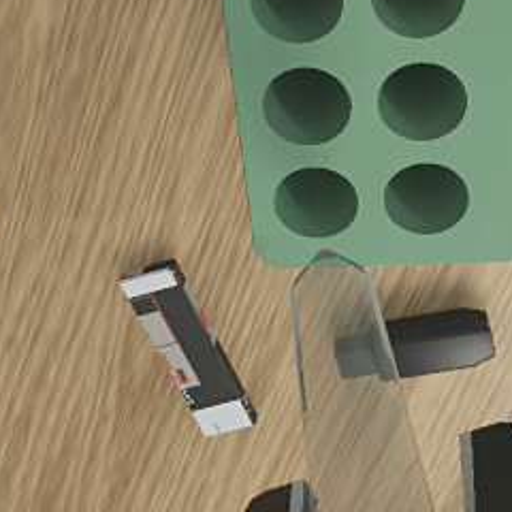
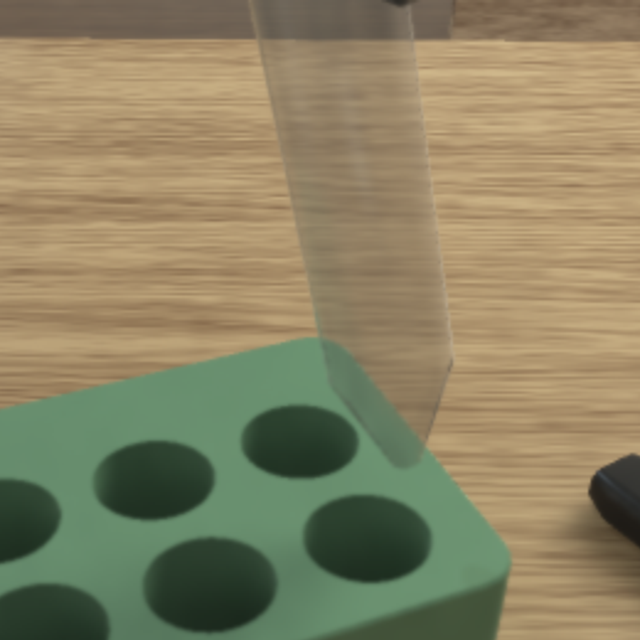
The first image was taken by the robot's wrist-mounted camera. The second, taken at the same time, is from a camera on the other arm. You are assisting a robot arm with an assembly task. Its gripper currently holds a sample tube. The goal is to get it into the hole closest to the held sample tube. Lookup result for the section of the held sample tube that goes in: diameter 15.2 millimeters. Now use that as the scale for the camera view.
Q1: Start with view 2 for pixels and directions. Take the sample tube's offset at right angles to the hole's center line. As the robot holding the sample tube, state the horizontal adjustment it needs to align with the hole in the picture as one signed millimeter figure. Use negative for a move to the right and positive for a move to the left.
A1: +4.0 mm

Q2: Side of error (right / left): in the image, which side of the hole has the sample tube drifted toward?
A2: Right

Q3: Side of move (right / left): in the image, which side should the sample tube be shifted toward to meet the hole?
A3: Left

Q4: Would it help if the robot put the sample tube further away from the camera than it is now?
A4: No

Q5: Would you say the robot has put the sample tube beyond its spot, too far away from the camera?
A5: Yes

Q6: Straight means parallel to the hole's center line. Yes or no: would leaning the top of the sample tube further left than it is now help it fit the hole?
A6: no

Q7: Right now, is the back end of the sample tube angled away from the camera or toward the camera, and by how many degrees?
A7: Away from the camera, 4 degrees

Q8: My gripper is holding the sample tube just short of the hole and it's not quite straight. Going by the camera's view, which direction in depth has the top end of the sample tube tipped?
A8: Away from the camera
